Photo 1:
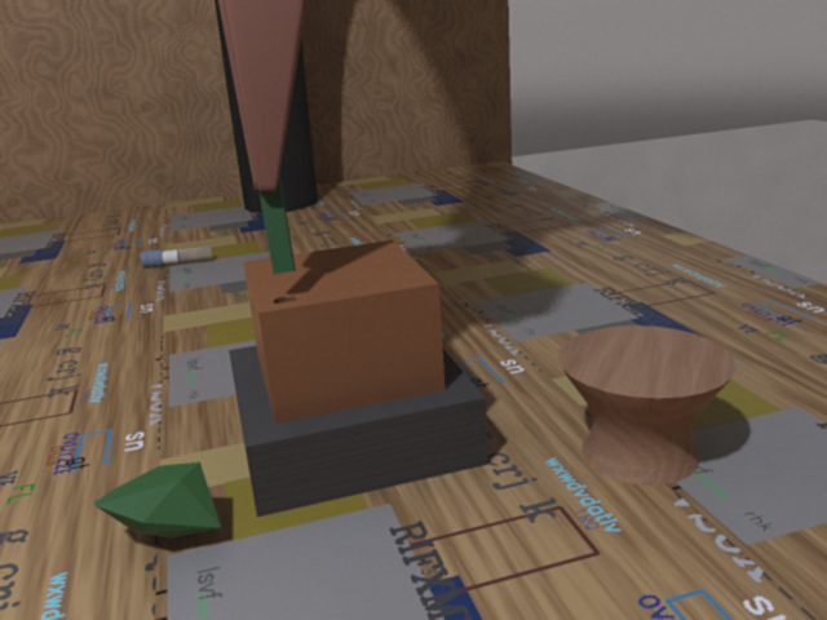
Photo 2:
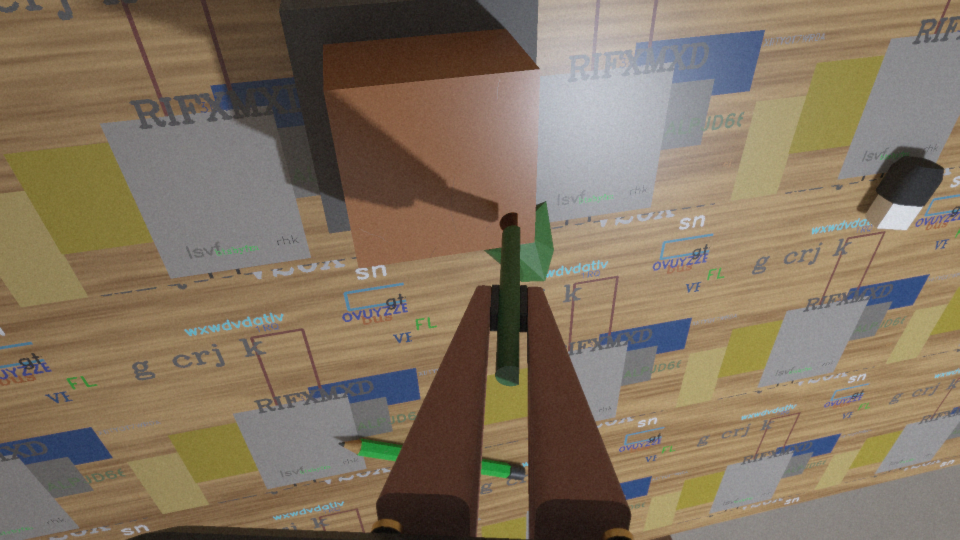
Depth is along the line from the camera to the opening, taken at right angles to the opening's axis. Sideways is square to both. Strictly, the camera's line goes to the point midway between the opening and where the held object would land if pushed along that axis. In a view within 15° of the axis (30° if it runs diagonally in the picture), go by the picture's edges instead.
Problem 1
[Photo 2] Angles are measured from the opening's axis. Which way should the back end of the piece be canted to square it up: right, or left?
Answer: It should be canted right.

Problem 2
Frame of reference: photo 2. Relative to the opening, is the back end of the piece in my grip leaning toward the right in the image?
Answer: No

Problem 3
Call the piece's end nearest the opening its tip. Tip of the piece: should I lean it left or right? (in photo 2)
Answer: Left.

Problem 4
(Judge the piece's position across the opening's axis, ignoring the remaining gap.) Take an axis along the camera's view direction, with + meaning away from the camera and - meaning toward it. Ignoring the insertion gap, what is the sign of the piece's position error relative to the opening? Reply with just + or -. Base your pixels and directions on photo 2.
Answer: -

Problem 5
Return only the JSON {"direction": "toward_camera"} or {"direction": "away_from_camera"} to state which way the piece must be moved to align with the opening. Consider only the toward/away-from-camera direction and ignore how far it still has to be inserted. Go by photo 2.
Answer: {"direction": "away_from_camera"}

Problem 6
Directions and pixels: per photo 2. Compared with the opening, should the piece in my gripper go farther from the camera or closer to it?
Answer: It should go farther from the camera.

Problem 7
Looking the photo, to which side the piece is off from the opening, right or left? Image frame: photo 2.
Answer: Left

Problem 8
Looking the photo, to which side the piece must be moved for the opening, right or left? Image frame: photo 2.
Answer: Right
